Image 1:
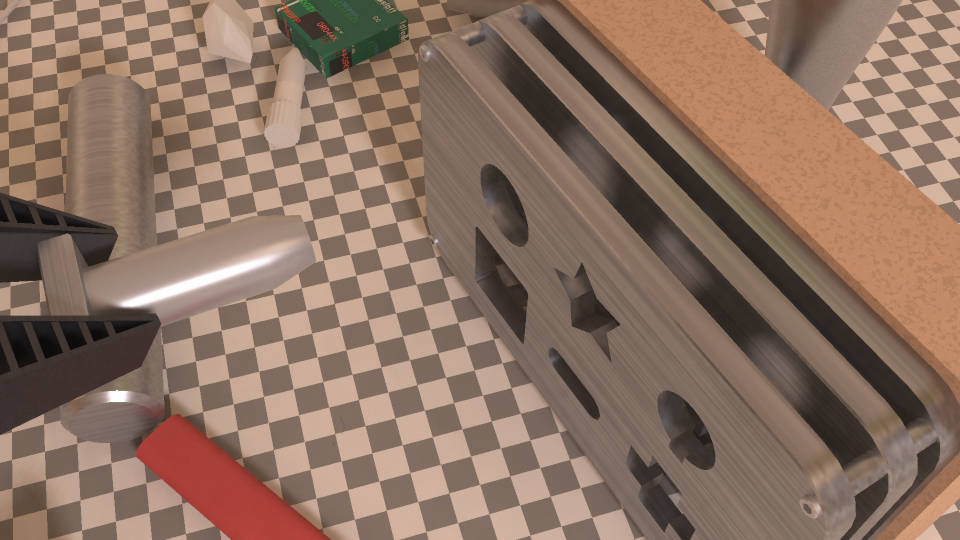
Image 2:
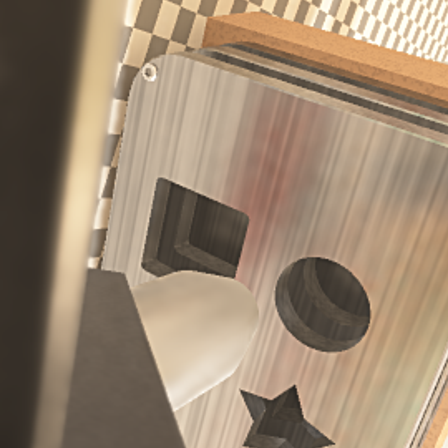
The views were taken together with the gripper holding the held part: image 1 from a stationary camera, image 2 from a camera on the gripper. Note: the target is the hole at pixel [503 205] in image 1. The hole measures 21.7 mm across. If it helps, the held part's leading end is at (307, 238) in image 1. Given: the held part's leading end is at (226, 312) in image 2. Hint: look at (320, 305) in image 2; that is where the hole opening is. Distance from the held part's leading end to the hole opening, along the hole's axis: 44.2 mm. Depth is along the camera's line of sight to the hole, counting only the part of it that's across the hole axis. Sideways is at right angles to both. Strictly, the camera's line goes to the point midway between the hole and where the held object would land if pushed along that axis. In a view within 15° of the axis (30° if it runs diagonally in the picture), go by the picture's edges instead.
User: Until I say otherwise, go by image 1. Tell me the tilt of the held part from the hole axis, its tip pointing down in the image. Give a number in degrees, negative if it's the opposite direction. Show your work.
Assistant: Tip at (307, 238)
50 mm back along its center line: (91, 307)
If it were straight, that would be at (99, 331)
The difference has a component of 25.6 px up in the image
At about 4.56 px/mm, that's 25.6 / 4.56 = 5.6 mm
Its rear end leans asin(5.6 / 50) = 6° that way, so its tip points down in the image
=> 6
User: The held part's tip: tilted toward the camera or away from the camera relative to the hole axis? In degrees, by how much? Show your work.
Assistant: If it were straight, the held part would be seen about 80° from end-on
It's seen about 86° from end-on
Its rear end leans 86 - 80 = 6° away from the camera, so its tip points toward the camera
=> Toward, 6°
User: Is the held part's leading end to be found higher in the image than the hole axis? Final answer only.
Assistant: Yes
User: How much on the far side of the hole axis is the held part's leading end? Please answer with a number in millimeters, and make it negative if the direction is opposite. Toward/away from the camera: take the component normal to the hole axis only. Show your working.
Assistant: Image 1: tip at (307, 238), hole at (503, 205)
Image 2: tip at (226, 312), hole at (320, 305)
Let g be the gap along the axis, d the offset away from image 1's camera, and s the offset downward in image 1
s ≈ -12.2 mm
In image 1 it looks 45.0 mm out along the axis: 0.93 g + 0.36 d + 0.01 s = 45.0
In image 2 it looks -8.7 mm across the axis (down is positive): -0.99 d - 0.16 s = -8.7
Solving: g = 44.4 mm, d = 10.8 mm
=> 10.8
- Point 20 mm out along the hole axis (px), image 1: (431, 239)
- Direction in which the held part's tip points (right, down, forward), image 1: [0.92, -0.32, 0.23]
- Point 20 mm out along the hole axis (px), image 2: (278, 341)
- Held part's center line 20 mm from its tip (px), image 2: (158, 344)
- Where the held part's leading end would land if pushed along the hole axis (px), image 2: (335, 235)
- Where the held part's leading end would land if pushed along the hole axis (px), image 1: (468, 166)
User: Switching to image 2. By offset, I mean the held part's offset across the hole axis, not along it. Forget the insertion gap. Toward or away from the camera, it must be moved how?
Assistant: Away from the camera
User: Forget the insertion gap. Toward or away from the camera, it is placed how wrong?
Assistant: Too much toward the camera
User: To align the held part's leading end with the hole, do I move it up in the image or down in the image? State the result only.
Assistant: Down
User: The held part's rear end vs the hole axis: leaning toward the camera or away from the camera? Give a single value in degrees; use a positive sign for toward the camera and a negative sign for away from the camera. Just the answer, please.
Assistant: 7
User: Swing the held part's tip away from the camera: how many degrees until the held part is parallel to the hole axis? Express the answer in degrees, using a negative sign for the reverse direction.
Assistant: -7
